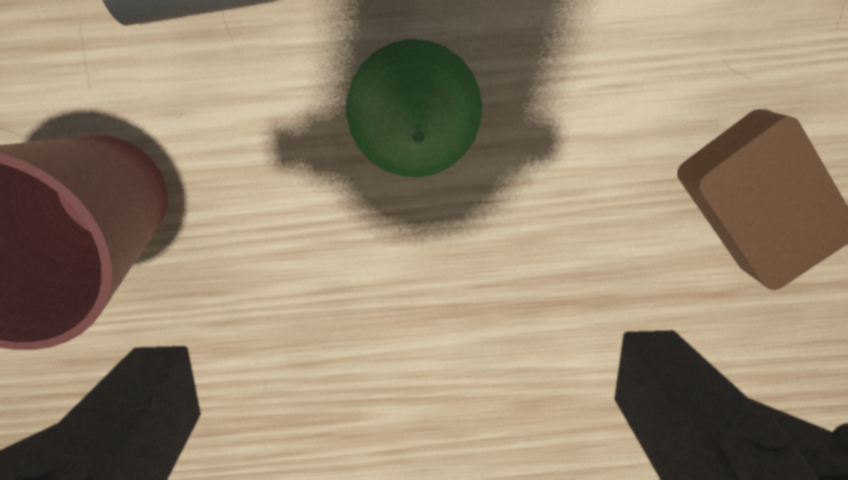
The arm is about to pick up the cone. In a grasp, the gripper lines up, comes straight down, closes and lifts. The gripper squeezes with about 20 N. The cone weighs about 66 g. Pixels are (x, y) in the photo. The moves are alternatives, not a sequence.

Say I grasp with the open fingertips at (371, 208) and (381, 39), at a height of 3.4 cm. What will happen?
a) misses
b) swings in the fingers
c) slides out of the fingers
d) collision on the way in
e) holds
c

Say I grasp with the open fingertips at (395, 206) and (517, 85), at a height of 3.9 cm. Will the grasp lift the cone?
No
